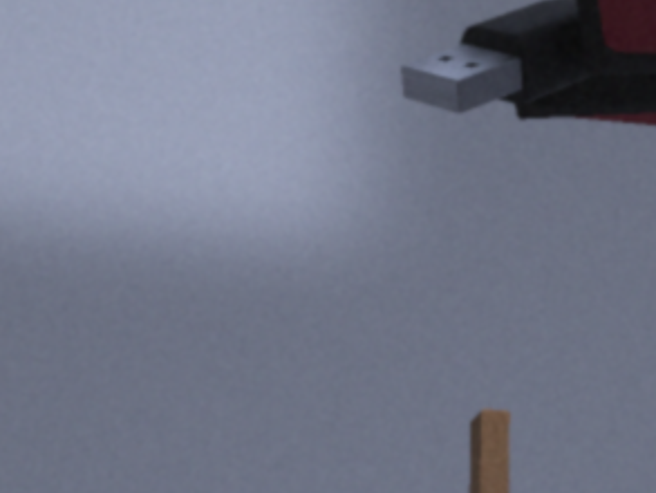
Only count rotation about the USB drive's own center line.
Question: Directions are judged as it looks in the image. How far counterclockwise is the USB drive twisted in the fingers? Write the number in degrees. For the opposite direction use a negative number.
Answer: -31
